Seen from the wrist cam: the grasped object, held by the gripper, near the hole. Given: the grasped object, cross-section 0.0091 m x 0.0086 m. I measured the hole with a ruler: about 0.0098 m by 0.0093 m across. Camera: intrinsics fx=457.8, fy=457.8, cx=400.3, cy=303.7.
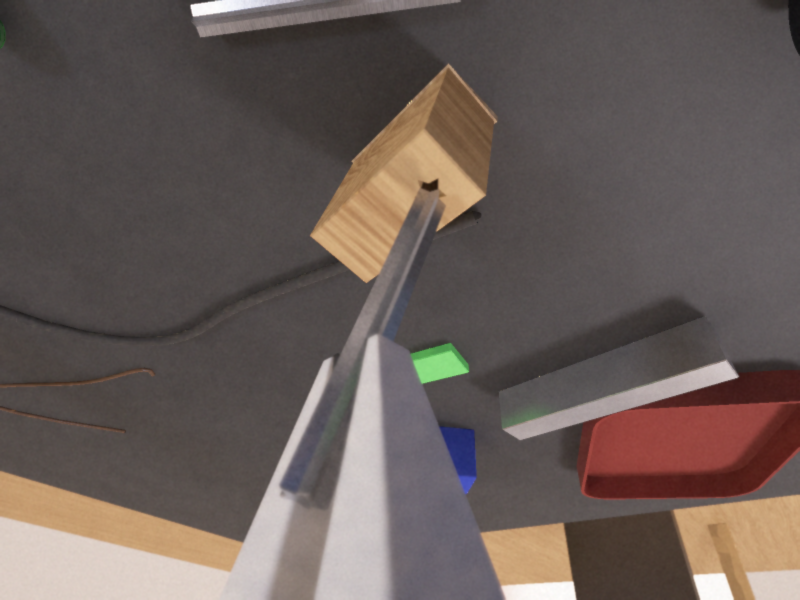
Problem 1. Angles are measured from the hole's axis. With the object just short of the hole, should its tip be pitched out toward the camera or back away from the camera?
Back away from the camera

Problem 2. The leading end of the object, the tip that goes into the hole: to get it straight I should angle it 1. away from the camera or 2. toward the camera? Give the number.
1

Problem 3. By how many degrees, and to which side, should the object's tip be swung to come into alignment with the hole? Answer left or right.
4.7 degrees, left

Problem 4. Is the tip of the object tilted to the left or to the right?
The tip is tilted to the right.

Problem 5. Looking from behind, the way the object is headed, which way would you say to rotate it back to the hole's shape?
Counterclockwise.

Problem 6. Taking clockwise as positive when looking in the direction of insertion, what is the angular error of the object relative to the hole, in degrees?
4.4°

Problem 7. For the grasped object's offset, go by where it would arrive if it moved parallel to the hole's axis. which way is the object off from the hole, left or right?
right
